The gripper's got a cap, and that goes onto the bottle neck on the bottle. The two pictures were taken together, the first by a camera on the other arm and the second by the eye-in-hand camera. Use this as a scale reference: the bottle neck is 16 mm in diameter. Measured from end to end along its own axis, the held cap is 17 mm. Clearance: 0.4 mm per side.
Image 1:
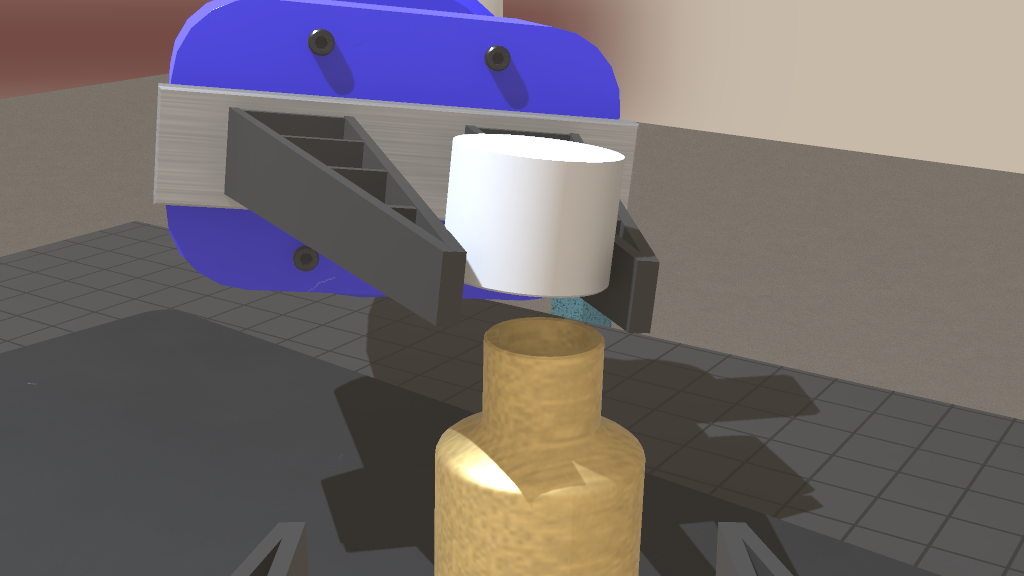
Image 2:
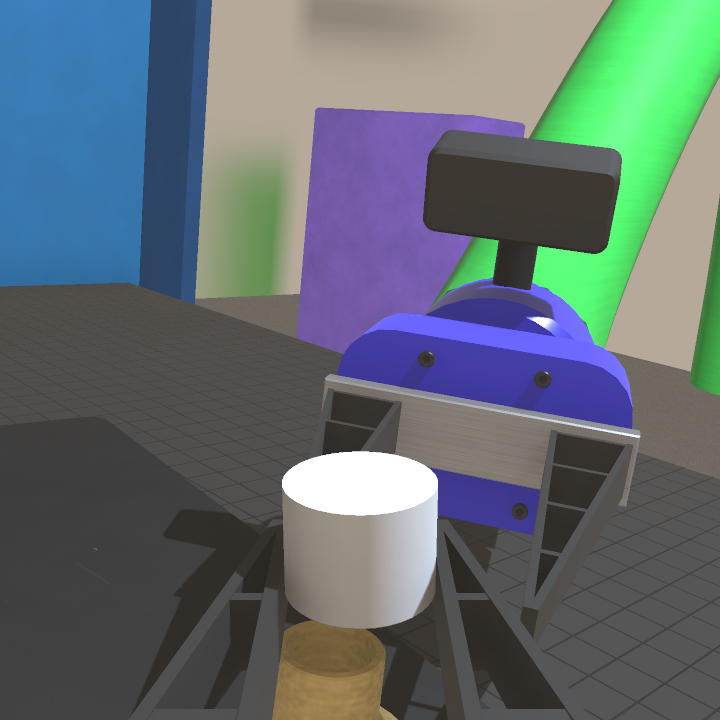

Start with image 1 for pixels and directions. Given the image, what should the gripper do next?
Tilt the cap's top 5 deg left and 4 deg toward the camera, pivoting on its lower end. Move the cap 3 mm right and 2 mm away from the camera. Then guide it straight on.
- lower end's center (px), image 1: (524, 276)
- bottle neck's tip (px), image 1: (544, 336)
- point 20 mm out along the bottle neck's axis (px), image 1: (549, 188)
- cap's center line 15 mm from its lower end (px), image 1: (537, 160)
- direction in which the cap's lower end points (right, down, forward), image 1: [-0.11, 0.97, 0.23]
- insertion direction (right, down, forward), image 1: [-0.02, 0.95, 0.31]
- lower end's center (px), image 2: (360, 587)
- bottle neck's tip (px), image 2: (331, 646)
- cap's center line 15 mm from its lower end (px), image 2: (360, 491)
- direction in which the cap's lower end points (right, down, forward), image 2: [0.00, 0.96, 0.28]
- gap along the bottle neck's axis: 9 mm
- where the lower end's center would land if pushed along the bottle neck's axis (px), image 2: (354, 643)
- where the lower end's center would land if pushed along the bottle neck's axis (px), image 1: (522, 341)
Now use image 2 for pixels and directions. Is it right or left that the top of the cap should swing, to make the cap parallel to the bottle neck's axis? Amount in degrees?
right, 5 deg
